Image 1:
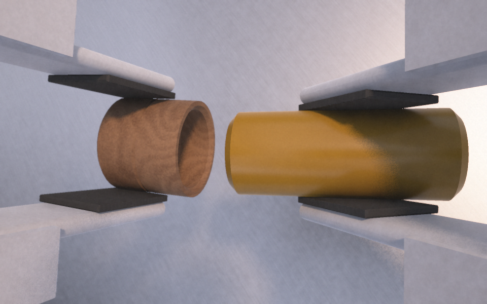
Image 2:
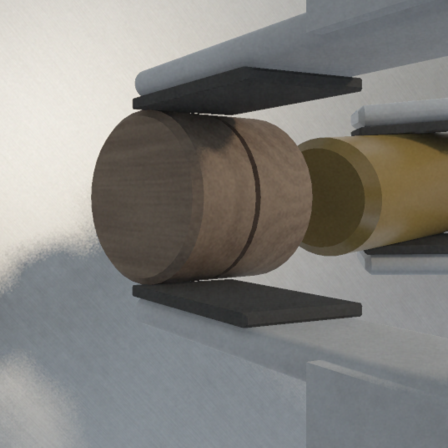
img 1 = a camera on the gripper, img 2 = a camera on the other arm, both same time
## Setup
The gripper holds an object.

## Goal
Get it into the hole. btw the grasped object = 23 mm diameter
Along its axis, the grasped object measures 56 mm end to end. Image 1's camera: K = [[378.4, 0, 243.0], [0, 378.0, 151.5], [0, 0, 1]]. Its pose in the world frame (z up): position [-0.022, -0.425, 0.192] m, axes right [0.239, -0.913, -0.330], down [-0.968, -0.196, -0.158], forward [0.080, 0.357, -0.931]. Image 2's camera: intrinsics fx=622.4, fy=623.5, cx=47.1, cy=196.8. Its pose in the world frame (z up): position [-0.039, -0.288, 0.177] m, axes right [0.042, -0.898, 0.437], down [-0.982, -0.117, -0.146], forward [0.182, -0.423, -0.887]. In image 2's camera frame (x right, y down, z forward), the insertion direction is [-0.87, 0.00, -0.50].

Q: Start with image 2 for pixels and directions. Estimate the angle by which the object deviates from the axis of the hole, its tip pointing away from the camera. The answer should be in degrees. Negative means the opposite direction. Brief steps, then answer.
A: Tip at (316, 197)
30 mm back along its center line: (399, 187)
If it were straight, that would be at (407, 197)
The difference has a component of 7.0 px away from the camera
At about 4.59 px/mm, that's 7.0 / 4.59 = 1.5 mm
Its rear end leans asin(1.5 / 30) = 3° that way, so its tip points towards the camera
=> -3
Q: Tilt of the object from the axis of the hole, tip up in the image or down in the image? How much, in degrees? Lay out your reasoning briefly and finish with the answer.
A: Tip at (316, 197)
30 mm back along its center line: (399, 187)
If it were straight, that would be at (407, 197)
The difference has a component of 10.7 px up in the image
At about 4.62 px/mm, that's 10.7 / 4.62 = 2.3 mm
Its rear end leans asin(2.3 / 30) = 4° that way, so its tip points down in the image
=> Down, 4°
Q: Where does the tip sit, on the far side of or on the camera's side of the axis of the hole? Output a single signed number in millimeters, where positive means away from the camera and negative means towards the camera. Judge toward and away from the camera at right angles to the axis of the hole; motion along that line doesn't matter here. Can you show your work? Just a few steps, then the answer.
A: Image 2: tip at (316, 197), hole at (244, 197)
Image 1: tip at (234, 153), hole at (197, 149)
Let g be the gap along the axis, d the offset away from image 2's camera, and s the offset downward in image 2
s ≈ 0.1 mm
In image 2 it looks 13.2 mm out along the axis: 0.67 g - 0.74 d = 13.2
In image 1 it looks 10.2 mm out along the axis: 0.92 g + 0.4 d + 0.01 s = 10.2
Solving: g = 13.5 mm, d = -5.6 mm
=> -5.6
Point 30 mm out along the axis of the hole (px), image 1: (295, 157)
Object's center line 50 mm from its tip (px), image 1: (427, 154)
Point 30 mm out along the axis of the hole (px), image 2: (344, 197)
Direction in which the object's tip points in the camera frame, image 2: [-0.84, 0.08, -0.54]
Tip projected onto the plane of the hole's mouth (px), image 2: (268, 197)
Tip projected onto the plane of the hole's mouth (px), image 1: (190, 149)
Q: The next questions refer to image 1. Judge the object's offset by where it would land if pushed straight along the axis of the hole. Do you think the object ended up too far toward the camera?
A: Yes
